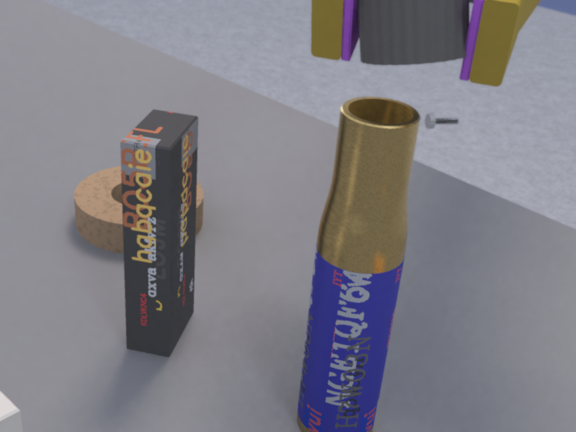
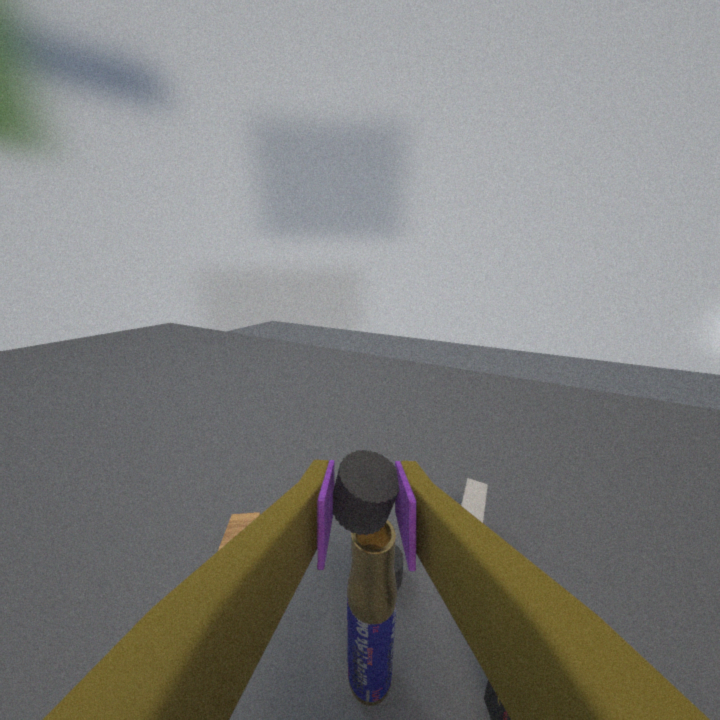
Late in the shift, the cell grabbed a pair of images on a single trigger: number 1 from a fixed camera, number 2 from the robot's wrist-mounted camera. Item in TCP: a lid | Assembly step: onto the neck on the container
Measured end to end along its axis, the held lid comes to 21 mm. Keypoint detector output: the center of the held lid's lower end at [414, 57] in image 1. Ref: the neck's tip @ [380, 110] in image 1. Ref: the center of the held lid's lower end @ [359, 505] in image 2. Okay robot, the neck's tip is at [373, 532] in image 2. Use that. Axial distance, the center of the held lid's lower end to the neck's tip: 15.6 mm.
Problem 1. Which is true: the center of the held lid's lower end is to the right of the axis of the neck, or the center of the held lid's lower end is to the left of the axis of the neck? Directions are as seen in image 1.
Right
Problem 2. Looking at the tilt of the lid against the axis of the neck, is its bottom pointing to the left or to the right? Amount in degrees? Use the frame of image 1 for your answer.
Right, 11 degrees
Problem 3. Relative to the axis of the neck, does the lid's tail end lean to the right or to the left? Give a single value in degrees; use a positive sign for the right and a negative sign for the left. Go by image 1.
-11
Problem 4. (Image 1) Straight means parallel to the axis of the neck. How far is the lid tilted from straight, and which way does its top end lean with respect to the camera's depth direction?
10 degrees, top end away from the camera
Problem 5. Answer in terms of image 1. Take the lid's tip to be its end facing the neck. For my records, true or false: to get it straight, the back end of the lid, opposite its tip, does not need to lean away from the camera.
True
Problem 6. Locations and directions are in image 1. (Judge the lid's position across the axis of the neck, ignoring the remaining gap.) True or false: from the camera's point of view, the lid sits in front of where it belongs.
True
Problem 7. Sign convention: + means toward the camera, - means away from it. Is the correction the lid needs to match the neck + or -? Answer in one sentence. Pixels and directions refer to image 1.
The correction is -.
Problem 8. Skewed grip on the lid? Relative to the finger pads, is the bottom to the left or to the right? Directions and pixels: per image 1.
Right
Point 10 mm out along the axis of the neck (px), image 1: [386, 74]
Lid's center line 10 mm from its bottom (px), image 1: [413, 16]
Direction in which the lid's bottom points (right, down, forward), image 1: [0.08, 0.95, 0.30]
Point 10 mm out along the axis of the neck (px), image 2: [373, 515]
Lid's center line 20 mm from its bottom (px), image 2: [369, 475]
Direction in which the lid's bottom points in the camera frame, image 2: [-0.21, 0.87, 0.45]
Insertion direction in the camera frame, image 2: [0.00, 0.95, 0.31]
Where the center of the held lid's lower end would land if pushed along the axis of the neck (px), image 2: [359, 531]
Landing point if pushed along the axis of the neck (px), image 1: [405, 115]
